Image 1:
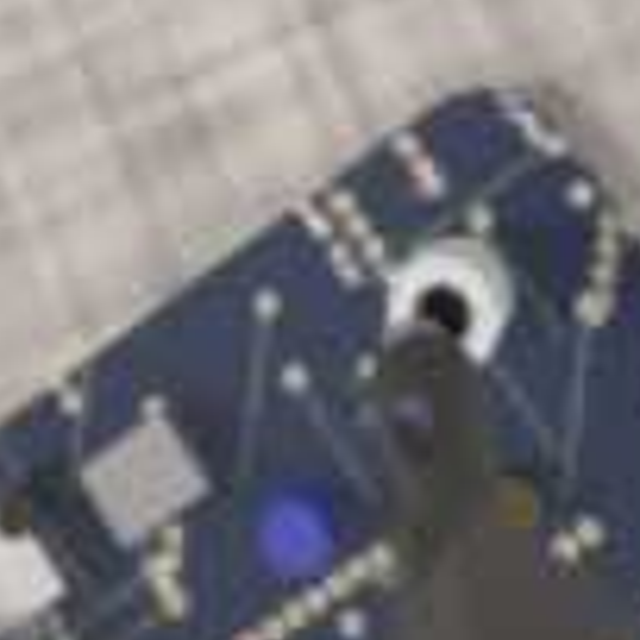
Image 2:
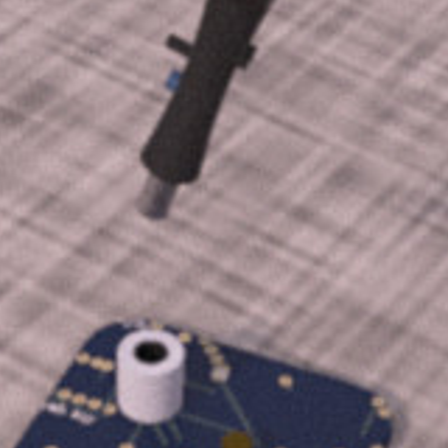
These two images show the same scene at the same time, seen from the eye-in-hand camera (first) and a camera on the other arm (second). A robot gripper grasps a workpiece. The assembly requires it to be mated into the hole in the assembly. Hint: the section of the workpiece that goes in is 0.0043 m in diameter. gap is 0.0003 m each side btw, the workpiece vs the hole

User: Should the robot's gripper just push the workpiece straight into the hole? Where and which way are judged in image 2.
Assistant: Not yet. Swing the workpiece's rear end 17° to the left, pivoting on its tip. Shift the workpiece 2.9 mm toward the viewer. Then push it straight in.
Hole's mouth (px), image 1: (442, 314)
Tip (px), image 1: (414, 344)
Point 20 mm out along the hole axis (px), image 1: (402, 373)
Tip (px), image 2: (151, 209)
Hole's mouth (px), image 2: (150, 352)
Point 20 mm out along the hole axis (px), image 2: (152, 240)
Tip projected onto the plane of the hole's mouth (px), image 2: (149, 337)
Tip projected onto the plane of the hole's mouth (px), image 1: (458, 281)
